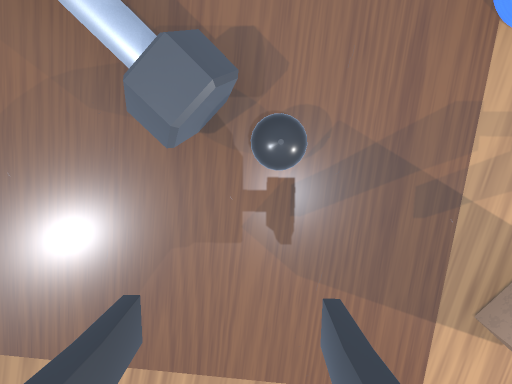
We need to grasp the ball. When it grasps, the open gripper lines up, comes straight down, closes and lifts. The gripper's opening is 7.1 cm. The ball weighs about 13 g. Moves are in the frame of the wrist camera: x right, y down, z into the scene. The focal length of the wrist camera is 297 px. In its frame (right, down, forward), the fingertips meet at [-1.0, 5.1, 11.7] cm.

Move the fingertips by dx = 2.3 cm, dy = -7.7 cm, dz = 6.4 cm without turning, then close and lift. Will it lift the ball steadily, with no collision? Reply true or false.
true

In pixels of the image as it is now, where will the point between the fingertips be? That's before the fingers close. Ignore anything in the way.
[277, 149]

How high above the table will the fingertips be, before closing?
1.9 cm
